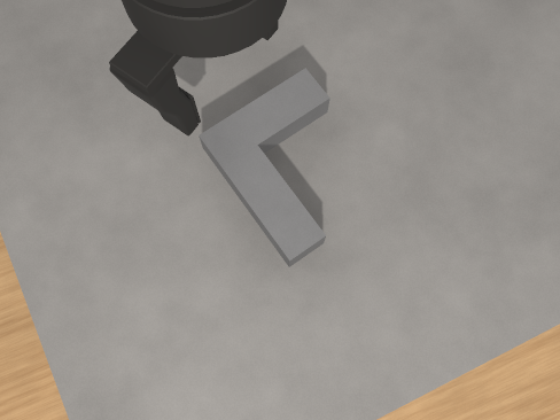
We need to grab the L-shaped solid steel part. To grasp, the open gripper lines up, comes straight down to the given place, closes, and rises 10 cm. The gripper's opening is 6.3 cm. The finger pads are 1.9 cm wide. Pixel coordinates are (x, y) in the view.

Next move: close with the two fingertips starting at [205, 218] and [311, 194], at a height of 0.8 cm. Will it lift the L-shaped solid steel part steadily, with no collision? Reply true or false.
true
